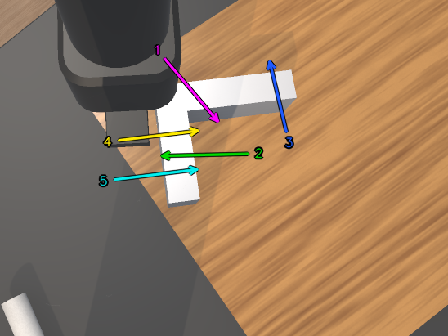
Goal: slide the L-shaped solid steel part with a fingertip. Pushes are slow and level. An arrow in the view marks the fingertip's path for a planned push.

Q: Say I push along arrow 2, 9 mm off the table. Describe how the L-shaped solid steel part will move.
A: It slides, and turns clockwise by about 15° (seen from above).

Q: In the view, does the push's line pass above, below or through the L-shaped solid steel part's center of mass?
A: Below it

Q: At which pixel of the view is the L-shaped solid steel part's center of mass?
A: [204, 122]

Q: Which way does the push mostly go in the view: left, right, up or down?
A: left
